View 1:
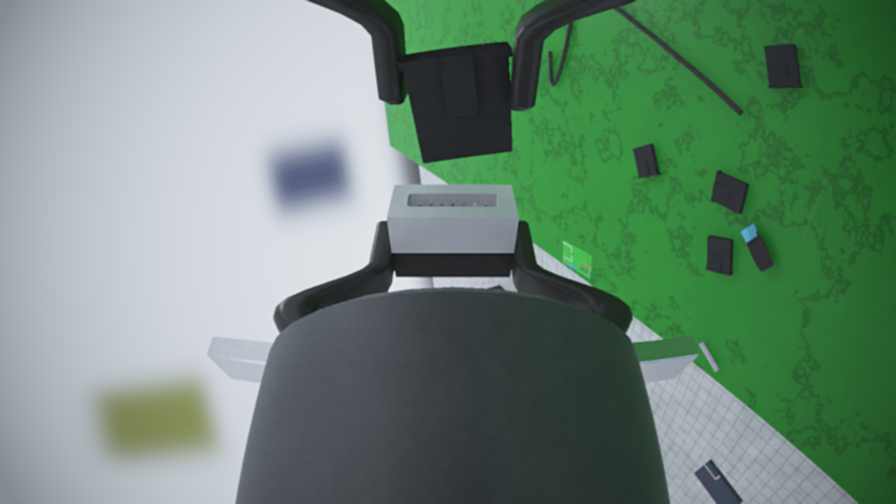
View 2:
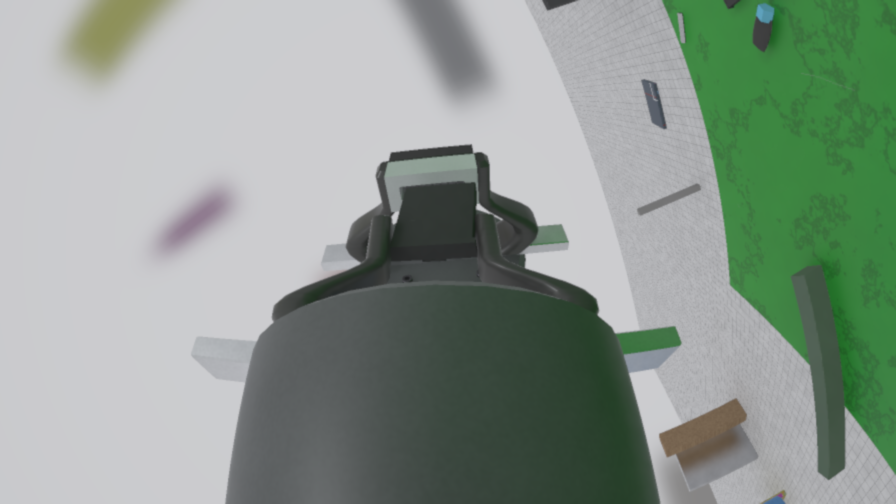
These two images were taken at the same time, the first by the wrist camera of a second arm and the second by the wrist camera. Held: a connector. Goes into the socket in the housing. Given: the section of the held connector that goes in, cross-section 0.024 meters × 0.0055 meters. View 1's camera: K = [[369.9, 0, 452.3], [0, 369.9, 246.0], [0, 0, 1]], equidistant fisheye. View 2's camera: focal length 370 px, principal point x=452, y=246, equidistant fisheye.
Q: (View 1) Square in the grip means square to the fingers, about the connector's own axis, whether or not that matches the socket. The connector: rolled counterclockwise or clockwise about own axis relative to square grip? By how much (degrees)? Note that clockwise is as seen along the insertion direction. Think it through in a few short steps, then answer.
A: Across its leading end, its midline runs from x=422, y=158 to x=510, y=146
Square in the fingers, that would run from x=423, y=154 to x=511, y=151
So it's rolled about 10° counterclockwise
Final answer: 10 degrees counterclockwise
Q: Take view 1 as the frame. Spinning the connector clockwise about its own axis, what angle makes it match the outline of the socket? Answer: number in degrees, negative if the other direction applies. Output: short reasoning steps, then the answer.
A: Across its leading end, its midline runs from x=422, y=158 to x=510, y=146
Matched to the socket, that would run from x=422, y=157 to x=511, y=148
So it's rolled about 4° counterclockwise
Final answer: 4
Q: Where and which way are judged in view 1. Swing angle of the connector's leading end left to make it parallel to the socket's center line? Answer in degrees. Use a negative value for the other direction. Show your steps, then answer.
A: Leading end at x=466, y=152
20 mm back along its center line: x=458, y=84
If it were straight, that would be at x=468, y=80
The difference has a component of 9.8 px left
At about 4.18 px/mm, that's 9.8 / 4.18 = 2.3 mm
Its tail end leans asin(2.3 / 20) = 7° that way, so its leading end points right
Final answer: 7
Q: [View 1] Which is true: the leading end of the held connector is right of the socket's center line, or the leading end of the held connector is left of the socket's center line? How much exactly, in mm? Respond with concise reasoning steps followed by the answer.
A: Leading end at x=466, y=152, socket at x=452, y=199
Gap along the axis ≈ 11.3 mm
Pushed straight in, it lands at x=466, y=187
Its miss has a component of 13.1 px right
Scale that way ≈ 3.6 px/mm
Offset = 13.1 / 3.6 = 3.6 mm
Final answer: 3.6 mm right
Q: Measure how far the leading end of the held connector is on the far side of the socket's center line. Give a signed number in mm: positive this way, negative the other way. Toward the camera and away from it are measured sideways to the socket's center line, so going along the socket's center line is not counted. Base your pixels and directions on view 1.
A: 6.3
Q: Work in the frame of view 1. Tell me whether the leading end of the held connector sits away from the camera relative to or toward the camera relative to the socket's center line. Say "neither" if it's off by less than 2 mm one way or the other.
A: Away
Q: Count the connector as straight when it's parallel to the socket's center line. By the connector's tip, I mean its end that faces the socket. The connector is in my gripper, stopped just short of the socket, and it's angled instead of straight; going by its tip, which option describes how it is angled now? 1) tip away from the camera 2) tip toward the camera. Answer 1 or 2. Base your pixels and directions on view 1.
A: 1
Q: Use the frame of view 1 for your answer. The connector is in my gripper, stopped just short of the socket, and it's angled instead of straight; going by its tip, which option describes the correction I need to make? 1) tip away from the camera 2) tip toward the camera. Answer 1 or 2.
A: 2
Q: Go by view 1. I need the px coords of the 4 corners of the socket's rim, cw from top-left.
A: x=408, y=193, x=496, y=193, x=499, y=206, x=406, y=206
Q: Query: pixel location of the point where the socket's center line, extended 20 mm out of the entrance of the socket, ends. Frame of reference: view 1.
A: x=452, y=132
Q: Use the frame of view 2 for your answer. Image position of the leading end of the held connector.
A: x=441, y=190
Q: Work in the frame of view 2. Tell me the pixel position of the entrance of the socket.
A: x=432, y=190
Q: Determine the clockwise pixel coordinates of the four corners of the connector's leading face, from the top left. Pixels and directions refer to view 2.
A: x=405, y=187, x=475, y=181, x=477, y=194, x=409, y=199
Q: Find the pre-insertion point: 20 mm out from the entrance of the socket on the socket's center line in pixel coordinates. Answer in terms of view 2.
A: x=432, y=221
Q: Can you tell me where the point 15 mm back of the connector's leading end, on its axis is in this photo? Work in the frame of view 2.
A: x=436, y=220
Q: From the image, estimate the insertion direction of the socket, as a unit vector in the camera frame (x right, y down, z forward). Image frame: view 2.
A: [-0.04, -0.63, 0.78]
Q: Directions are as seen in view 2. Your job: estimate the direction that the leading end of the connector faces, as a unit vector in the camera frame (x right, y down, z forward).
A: [0.07, -0.72, 0.69]
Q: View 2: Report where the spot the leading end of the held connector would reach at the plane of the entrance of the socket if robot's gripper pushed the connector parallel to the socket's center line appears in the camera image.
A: x=440, y=175
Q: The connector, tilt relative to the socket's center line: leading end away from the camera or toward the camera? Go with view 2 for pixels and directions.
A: Toward
